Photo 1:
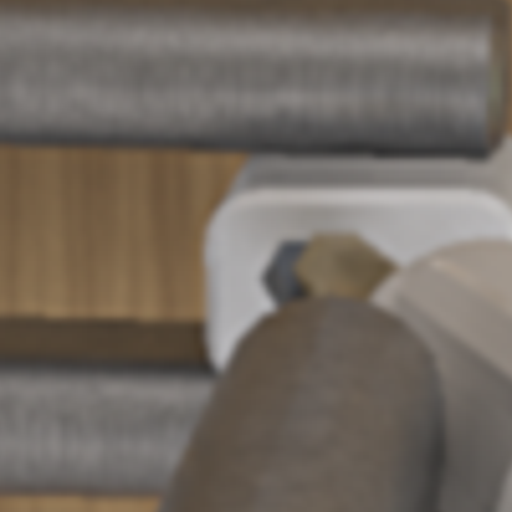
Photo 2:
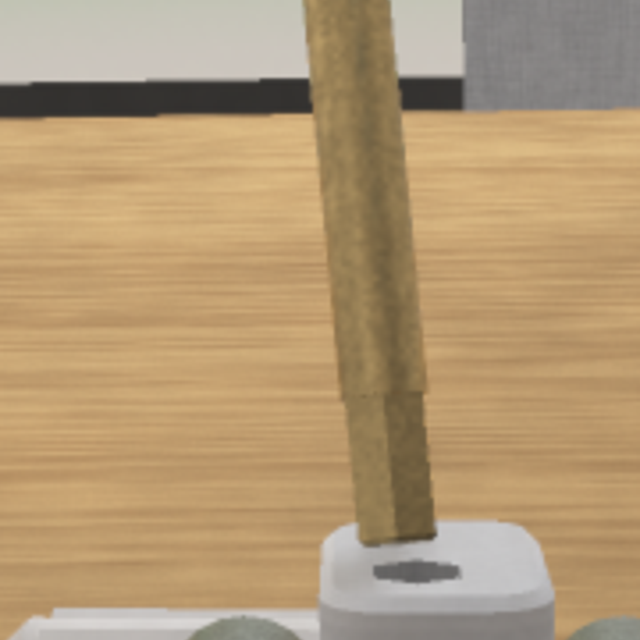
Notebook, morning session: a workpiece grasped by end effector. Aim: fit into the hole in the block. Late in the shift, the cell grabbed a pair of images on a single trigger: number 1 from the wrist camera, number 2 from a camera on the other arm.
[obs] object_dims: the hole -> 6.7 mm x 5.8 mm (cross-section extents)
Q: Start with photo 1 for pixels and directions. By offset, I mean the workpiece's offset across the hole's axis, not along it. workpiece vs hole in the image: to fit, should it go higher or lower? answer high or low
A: low
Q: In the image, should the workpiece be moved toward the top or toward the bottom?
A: Bottom
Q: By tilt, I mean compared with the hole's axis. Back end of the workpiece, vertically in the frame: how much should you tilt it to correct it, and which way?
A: 5°, down
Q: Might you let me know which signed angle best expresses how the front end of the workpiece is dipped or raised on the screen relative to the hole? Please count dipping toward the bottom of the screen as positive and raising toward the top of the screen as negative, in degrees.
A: +5°
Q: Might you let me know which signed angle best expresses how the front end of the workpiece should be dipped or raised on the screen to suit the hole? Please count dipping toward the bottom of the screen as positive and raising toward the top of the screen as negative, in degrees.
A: -5°
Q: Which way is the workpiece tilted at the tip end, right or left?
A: Left
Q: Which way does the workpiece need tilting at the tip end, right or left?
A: Right
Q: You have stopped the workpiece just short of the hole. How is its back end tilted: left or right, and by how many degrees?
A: Right, 16°
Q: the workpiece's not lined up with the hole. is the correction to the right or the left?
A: to the left
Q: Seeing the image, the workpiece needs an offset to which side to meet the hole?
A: The left
